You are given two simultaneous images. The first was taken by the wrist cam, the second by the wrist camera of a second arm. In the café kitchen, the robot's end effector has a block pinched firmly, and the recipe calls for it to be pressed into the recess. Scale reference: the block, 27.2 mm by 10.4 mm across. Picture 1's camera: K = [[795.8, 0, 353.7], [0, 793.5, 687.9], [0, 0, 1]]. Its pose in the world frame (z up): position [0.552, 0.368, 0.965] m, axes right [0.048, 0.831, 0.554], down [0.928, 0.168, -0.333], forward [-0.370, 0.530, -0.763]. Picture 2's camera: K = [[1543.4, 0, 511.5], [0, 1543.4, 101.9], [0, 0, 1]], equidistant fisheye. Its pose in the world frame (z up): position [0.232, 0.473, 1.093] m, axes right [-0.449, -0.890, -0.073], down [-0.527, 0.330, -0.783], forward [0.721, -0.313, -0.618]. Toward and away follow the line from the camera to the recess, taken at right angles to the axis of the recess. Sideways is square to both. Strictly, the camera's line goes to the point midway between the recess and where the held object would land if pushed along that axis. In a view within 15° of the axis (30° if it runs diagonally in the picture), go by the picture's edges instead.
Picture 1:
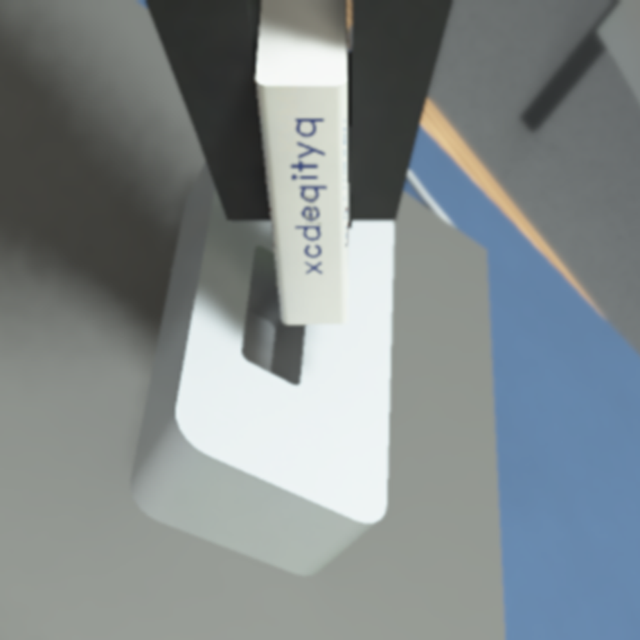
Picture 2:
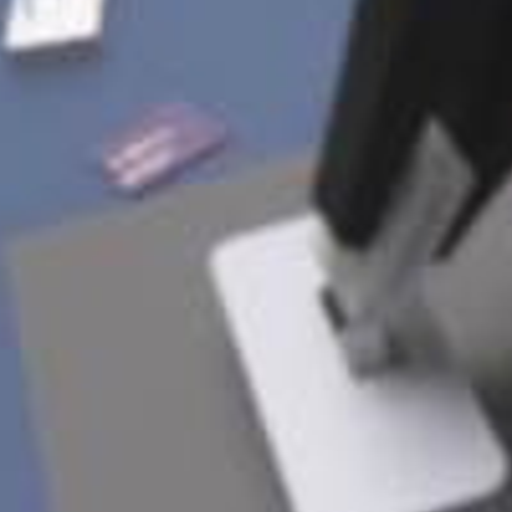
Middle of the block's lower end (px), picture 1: (316, 260)
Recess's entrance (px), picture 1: (277, 313)
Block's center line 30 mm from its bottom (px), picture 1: (305, 54)
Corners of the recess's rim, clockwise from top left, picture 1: (255, 242), (310, 275), (300, 389), (239, 357)
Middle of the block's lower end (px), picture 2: (349, 283)
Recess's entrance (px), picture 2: (360, 326)
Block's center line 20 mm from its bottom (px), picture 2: (391, 198)
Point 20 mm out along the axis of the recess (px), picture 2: (345, 253)
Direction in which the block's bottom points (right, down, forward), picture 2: [-0.43, 0.83, 0.34]
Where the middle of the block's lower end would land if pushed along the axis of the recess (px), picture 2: (359, 327)
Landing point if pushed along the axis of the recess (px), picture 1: (279, 314)
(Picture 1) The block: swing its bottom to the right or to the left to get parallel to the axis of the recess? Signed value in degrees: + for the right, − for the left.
-30
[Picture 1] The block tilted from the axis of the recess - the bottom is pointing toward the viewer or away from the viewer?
Away
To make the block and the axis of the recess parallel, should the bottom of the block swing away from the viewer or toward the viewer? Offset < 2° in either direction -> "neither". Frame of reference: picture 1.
Toward
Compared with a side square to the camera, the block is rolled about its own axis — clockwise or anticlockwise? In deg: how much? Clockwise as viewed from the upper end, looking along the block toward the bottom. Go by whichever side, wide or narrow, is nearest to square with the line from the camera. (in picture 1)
Clockwise, 3°
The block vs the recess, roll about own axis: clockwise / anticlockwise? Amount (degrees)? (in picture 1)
Anticlockwise, 3°
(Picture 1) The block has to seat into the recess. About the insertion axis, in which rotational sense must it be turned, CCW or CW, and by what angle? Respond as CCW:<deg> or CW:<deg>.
CW:3
